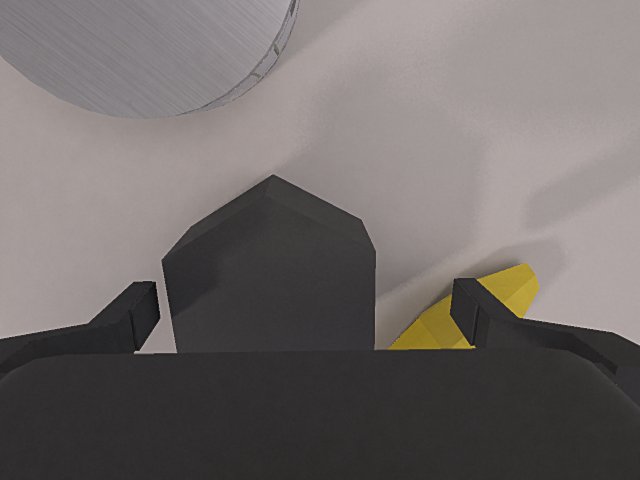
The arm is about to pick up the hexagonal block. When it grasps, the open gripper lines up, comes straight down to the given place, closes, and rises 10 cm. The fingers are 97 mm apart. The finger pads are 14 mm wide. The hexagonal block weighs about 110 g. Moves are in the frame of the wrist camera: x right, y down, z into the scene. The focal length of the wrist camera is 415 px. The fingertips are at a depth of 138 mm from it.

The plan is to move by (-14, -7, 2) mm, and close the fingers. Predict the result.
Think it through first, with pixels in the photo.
Open fingertips: (117, 278) and (407, 275)
Their height above the table: 22 mm
Way in: clear.
The fingers overlap it by 12 mm from their tips.
Width at the pads: 64 mm
Once gripped, the pads press on it head-on.
Weight: about 110 g
Center of mass: (276, 287), 6 mm horizontally from the middle of where it's gripped
The pads can hold that.
Answer: It's held firmly, and lifts cleanly.

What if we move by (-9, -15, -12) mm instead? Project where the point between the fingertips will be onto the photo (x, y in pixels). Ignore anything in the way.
(274, 253)

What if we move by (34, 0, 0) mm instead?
(410, 298)
